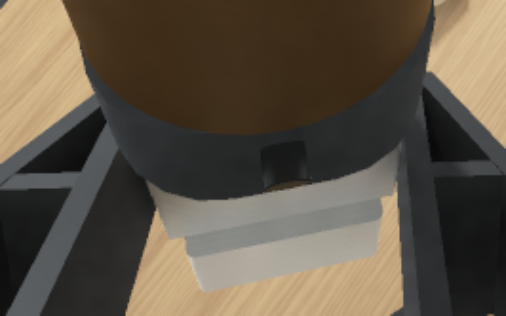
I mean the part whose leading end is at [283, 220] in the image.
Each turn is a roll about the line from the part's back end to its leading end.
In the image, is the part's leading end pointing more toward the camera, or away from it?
Away

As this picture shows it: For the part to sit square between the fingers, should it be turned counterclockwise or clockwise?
Clockwise

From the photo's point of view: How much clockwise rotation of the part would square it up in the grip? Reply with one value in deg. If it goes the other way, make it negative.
10
